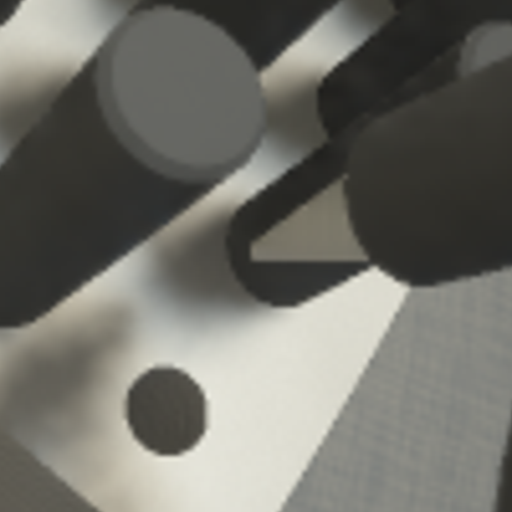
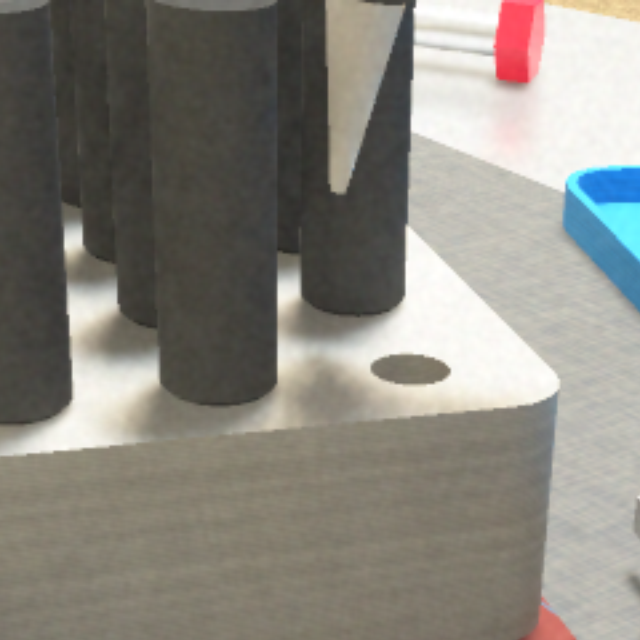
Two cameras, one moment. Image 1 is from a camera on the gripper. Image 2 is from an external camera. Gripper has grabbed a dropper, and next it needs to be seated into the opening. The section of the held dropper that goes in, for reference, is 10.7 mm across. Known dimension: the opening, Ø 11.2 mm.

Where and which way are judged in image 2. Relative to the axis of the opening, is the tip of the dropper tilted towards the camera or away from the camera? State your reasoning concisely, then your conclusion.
Tip at x=337, y=190
20 mm back along its center line: x=358, y=44
If it were straight, that would be at x=340, y=39
The difference has a component of 2.9 px towards the camera
At about 1.85 px/mm, that's 2.9 / 1.85 = 1.6 mm
Its back end leans asin(1.6 / 20) = 5° that way, so its tip points away from the camera
Final answer: away
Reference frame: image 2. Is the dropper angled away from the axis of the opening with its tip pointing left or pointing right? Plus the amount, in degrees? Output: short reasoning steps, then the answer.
Tip at x=337, y=190
20 mm back along its center line: x=358, y=44
If it were straight, that would be at x=340, y=39
The difference has a component of 18.6 px right
At about 7.77 px/mm, that's 18.6 / 7.77 = 2.4 mm
Its back end leans asin(2.4 / 20) = 7° that way, so its tip points left
Final answer: 7° left
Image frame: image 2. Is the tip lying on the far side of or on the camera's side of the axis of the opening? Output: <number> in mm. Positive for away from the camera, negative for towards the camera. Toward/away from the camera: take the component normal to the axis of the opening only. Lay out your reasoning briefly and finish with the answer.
Image 2: tip at x=337, y=190, opening at x=410, y=369
Image 1: tip at x=258, y=251, opening at x=167, y=411
Let g be the gap along the axis, d the offset away from image 2's camera, and s the offset to the right in image 2
s ≈ -10.6 mm
In image 2 it looks 23.5 mm out along the axis: 0.92 g + 0.39 d + 0.01 s = 23.5
In image 1 it looks 15.3 mm out along the axis: 0.46 g + 0.87 d + 0.19 s = 15.3
Solving: g = 22.2 mm, d = 8.2 mm
Final answer: 8.2
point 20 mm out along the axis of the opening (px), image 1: x=248, y=377
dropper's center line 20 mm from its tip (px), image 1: x=362, y=216
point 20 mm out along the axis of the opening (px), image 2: x=416, y=229
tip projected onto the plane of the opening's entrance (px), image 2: x=335, y=343
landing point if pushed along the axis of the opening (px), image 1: x=171, y=304
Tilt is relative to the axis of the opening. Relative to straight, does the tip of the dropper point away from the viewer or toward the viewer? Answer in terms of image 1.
away
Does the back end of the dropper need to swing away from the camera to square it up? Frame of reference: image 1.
Yes
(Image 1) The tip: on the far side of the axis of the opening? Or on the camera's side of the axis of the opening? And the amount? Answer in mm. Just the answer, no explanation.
6.9 mm to the far side
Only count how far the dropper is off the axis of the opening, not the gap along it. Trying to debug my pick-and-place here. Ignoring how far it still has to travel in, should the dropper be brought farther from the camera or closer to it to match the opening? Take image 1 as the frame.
Closer
